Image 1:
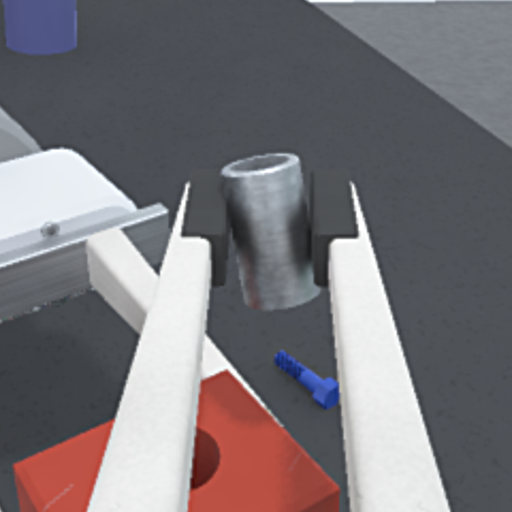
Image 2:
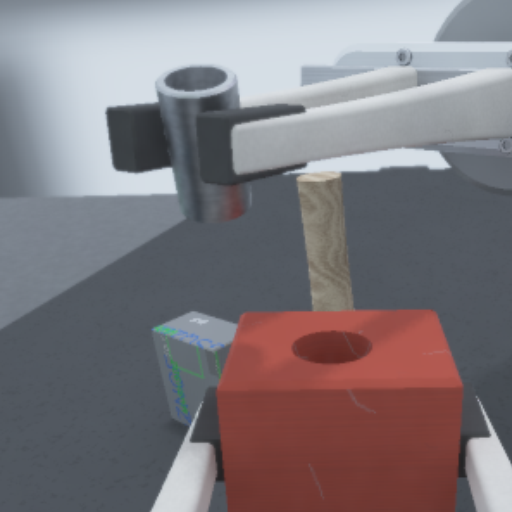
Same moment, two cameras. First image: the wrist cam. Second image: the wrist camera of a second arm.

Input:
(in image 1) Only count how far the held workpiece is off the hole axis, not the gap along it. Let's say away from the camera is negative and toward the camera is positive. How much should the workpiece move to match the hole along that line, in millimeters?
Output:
+8.5 mm
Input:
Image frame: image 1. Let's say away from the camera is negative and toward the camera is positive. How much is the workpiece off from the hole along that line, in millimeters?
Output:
-8.5 mm
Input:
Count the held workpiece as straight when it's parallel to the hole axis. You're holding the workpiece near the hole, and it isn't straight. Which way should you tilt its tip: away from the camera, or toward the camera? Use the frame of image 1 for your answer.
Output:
away
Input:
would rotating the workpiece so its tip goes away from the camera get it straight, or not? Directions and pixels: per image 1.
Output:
yes
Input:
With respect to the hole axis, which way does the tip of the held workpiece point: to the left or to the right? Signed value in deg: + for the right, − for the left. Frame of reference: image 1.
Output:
9
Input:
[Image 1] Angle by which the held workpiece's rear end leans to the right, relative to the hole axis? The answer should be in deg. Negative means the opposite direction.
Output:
-9
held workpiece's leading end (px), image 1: (282, 294)
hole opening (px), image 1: (174, 458)
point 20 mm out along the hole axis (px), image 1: (169, 370)
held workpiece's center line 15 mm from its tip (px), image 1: (268, 212)
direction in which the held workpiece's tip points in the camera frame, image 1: [0.17, 0.97, 0.17]
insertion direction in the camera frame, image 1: [-0.01, 0.90, 0.43]
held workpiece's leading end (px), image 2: (216, 203)
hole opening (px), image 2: (331, 346)
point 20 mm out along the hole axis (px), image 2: (330, 249)
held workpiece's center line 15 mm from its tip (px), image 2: (203, 128)
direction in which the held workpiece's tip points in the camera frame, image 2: [0.01, 0.73, 0.68]
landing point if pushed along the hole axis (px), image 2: (228, 342)
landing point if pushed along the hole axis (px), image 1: (281, 418)
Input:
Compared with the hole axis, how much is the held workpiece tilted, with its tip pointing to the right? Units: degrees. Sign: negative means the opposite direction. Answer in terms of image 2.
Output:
2
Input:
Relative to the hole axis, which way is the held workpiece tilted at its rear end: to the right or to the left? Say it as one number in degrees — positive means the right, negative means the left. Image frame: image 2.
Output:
-2
